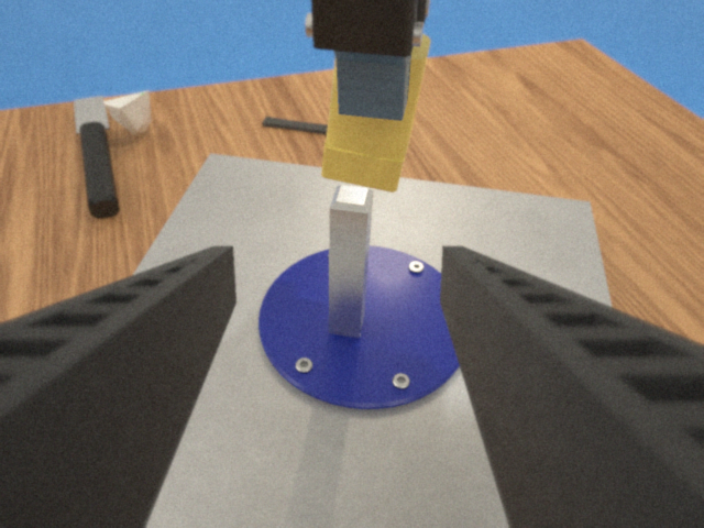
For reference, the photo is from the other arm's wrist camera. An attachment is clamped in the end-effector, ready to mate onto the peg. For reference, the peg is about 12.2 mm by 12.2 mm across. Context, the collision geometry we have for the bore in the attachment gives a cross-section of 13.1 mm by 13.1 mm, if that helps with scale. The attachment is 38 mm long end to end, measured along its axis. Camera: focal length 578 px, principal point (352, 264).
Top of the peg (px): (352, 194)
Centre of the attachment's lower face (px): (364, 166)
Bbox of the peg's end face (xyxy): [336, 185, 367, 204]
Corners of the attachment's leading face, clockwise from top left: (335, 141), (405, 155), (396, 194), (319, 177)
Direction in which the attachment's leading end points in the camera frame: [-0.12, 0.75, 0.66]
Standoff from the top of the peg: 12 mm
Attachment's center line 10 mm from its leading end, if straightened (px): (366, 137)
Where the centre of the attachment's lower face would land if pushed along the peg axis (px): (362, 199)
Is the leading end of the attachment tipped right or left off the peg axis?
Left
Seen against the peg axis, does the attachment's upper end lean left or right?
Right
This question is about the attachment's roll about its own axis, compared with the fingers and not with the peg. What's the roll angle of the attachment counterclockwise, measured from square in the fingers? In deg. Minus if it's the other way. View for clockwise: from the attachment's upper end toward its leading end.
-0.2
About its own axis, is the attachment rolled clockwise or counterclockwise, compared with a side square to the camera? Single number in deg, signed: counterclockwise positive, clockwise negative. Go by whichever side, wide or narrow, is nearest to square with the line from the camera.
-4.8
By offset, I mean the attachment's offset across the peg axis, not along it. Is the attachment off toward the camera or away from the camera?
toward the camera
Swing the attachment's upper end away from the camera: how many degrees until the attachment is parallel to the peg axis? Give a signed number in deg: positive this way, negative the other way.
-2.6
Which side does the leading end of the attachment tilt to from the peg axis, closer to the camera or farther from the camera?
Closer
